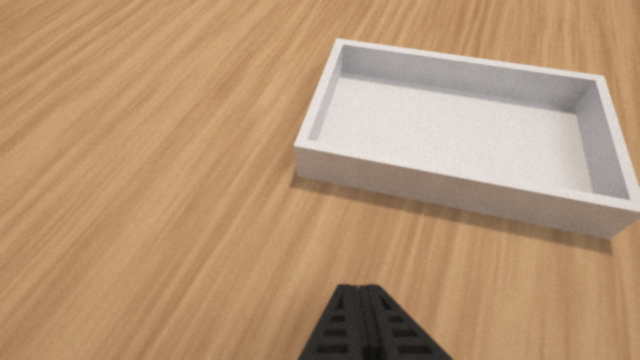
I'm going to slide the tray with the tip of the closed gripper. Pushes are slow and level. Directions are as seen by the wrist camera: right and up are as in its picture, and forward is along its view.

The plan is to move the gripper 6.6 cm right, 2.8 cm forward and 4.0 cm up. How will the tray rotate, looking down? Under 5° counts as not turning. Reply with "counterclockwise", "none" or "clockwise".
counterclockwise
